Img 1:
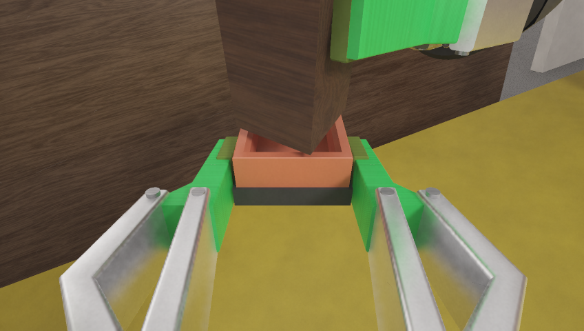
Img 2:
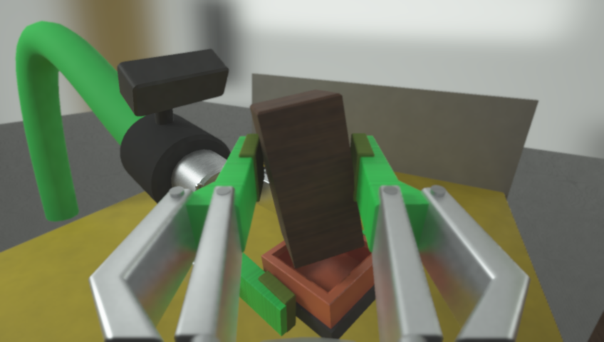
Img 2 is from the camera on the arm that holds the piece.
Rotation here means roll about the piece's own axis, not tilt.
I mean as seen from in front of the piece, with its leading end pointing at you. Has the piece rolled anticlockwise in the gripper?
no
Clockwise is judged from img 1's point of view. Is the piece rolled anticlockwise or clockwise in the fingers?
anticlockwise
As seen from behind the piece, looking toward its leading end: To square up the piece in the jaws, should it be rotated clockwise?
yes
